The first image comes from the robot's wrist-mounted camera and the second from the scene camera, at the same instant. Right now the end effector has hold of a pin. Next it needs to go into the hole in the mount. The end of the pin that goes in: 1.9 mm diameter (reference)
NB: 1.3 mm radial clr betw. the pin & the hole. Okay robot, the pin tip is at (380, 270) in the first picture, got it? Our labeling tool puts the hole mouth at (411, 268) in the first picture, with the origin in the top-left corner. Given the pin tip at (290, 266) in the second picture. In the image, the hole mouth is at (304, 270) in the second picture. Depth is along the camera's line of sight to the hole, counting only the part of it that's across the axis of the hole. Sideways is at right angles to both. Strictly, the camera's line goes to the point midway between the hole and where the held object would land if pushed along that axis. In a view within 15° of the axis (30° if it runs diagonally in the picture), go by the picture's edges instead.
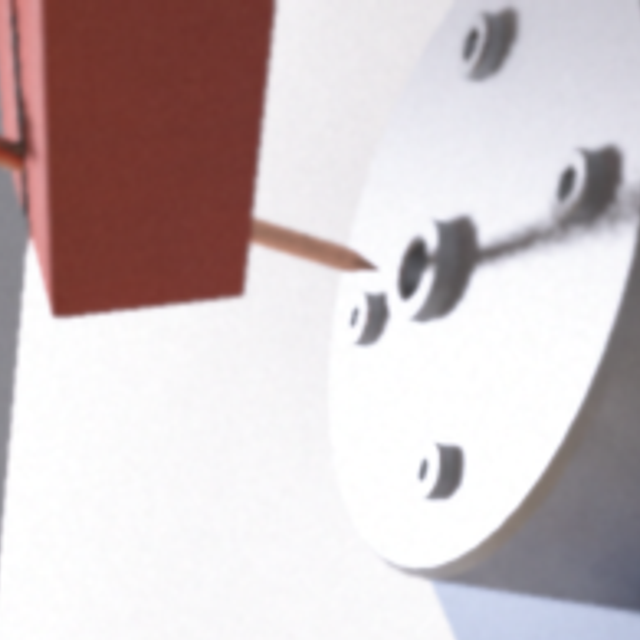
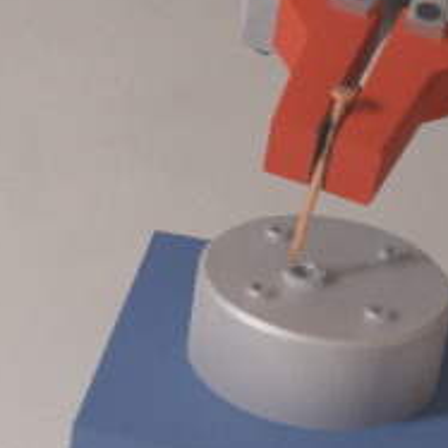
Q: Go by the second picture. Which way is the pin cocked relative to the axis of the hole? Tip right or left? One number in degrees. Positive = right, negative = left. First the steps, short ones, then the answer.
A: Tip at (290, 266)
30 mm back along its center line: (336, 117)
If it were straight, that would be at (314, 120)
The difference has a component of 21.1 px right
At about 5.84 px/mm, that's 21.1 / 5.84 = 3.6 mm
Its back end leans asin(3.6 / 30) = 7° that way, so its tip points left
Answer: -7

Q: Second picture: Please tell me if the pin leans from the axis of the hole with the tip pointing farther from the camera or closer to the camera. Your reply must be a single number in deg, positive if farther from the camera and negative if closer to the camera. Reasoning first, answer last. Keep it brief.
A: If it were straight, the pin would be seen about 60° from end-on
It's seen about 66° from end-on
Its back end leans 66 - 60 = 6° farther from the camera, so its tip points closer to the camera
Answer: -6

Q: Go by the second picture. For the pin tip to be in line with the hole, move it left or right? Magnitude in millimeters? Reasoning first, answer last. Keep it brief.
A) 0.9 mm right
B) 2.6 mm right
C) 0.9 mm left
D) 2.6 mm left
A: Tip at (290, 266), hole at (304, 270)
Gap along the axis ≈ 1.2 mm
Pushed straight in, it lands at (289, 272)
Its miss has a component of 14.7 px left
Scale that way ≈ 5.6 px/mm
Offset = 14.7 / 5.6 = 2.6 mm
Answer: B

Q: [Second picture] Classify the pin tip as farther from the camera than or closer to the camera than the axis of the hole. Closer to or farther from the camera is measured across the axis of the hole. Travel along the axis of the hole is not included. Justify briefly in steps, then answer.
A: The second picture: tip at (290, 266), hole at (304, 270)
The first picture: tip at (380, 270), hole at (411, 268)
Let g be the gap along the axis, d the offset away from the second picture's camera, and s the offset to the right in the second picture
s ≈ -2.6 mm
In the second picture it looks 0.2 mm out along the axis: 0.86 g + 0.5 d = 0.2
In the first picture it looks 0.6 mm across the axis (down is positive): -0.94 d + 0.35 s = 0.6
Solving: g = 1.2 mm, d = -1.6 mm
Answer: closer
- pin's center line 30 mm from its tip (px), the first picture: (27, 159)
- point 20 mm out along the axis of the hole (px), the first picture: (165, 211)
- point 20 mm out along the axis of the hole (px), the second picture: (320, 174)
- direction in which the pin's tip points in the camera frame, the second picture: [-0.17, 0.87, 0.46]
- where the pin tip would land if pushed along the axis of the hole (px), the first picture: (393, 273)

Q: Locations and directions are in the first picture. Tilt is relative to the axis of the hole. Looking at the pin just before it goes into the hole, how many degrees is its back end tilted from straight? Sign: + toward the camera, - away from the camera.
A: +9°

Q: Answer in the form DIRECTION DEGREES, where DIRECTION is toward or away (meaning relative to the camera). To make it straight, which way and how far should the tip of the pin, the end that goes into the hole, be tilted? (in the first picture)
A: toward 9
